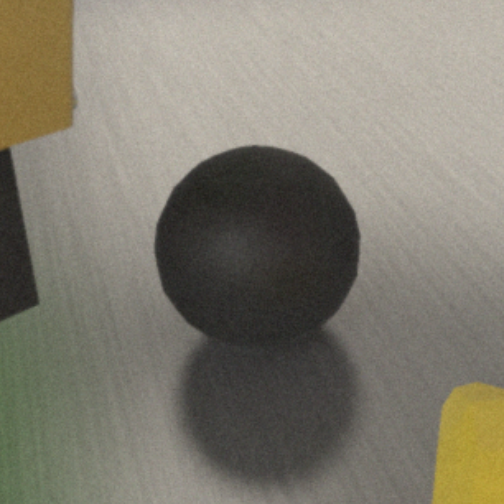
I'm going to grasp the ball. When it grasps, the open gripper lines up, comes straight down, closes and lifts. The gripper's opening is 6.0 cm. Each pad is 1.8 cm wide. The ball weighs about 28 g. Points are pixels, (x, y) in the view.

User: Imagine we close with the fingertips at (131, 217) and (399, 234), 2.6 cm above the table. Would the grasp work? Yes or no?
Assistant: Yes
